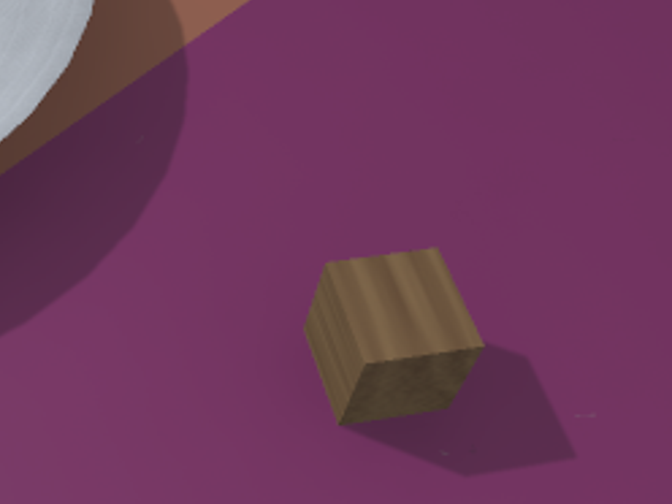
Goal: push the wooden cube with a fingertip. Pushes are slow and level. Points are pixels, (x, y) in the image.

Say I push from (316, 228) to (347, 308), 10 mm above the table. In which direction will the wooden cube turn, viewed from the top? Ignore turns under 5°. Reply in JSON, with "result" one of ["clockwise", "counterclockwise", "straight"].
{"result": "counterclockwise"}
